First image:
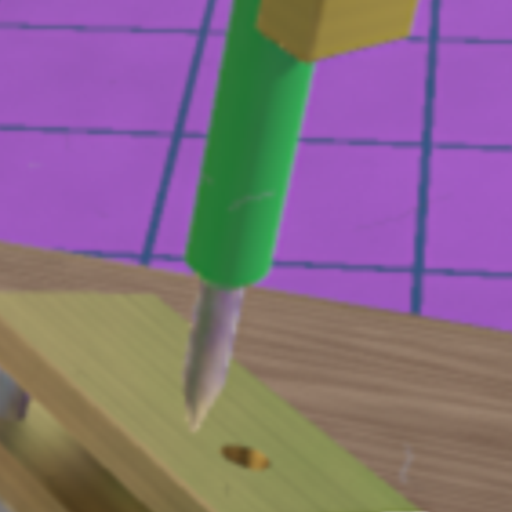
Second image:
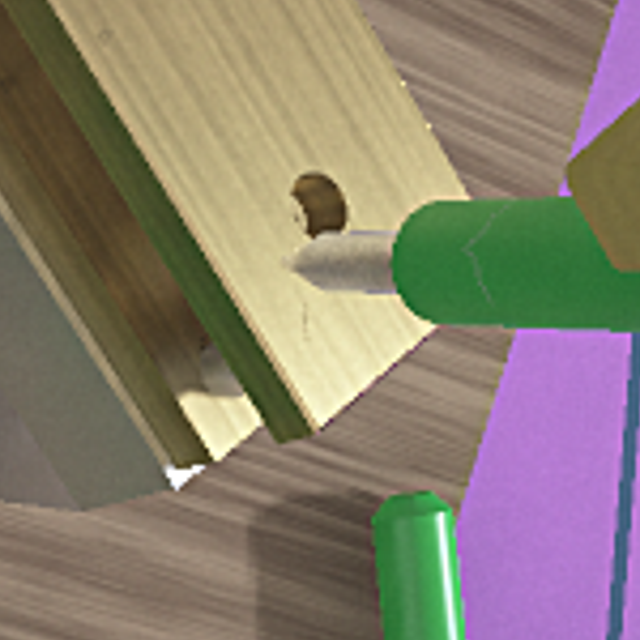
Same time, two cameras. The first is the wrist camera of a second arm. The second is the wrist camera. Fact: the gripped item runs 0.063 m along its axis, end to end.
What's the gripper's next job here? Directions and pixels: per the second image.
Swing the gripped item's tail end 10° up in the image and 11° away from the camera, pivoting on its tip. Move the gripped item 3 mm up in the image and 9 mm away from the camera. Then slide it straight in.
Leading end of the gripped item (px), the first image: [192, 430]
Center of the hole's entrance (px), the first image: [245, 457]
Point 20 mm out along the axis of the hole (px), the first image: [300, 288]
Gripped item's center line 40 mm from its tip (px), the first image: [261, 90]
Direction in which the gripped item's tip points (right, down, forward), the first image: [-0.09, 0.76, 0.65]
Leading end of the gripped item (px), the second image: [283, 261]
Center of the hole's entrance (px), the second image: [319, 206]
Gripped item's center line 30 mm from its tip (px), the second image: [522, 263]
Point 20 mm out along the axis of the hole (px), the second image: [488, 144]
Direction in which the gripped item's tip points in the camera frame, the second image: [-0.68, 0.00, 0.74]
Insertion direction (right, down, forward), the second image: [-0.75, 0.22, 0.63]
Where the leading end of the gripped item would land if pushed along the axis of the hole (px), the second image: [251, 273]
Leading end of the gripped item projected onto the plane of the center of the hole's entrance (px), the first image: [181, 464]
